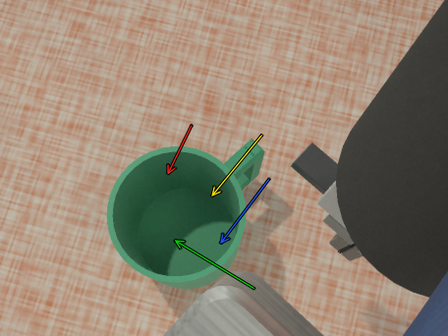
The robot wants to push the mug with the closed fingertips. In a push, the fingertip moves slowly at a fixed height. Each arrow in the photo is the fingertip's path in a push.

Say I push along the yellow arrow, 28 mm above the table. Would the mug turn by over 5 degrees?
No.
